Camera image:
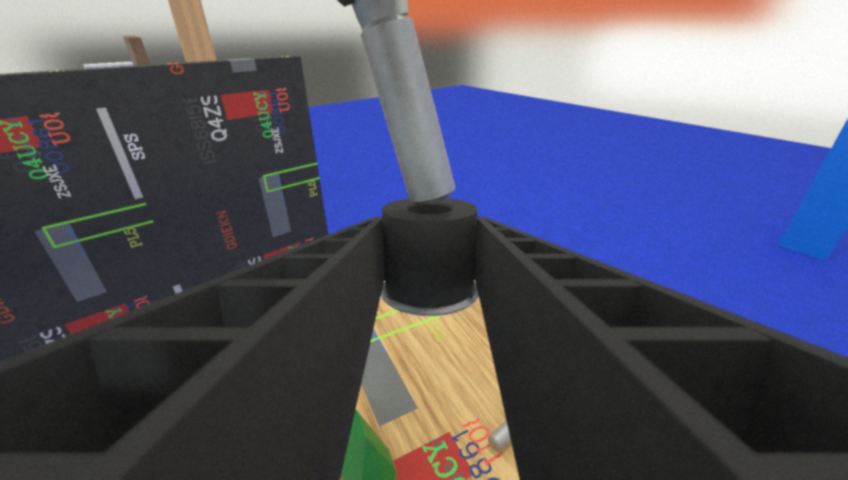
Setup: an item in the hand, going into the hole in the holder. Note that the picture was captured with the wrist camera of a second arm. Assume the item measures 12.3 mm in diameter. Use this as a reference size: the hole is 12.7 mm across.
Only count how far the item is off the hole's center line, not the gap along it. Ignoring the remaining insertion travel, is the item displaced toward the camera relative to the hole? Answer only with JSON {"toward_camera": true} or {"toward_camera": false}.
{"toward_camera": true}
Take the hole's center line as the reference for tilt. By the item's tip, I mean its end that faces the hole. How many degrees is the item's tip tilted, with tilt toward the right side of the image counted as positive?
15°
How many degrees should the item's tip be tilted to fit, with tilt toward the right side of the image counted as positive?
-15°
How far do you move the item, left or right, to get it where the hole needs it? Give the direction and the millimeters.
1.0 mm left
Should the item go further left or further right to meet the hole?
left
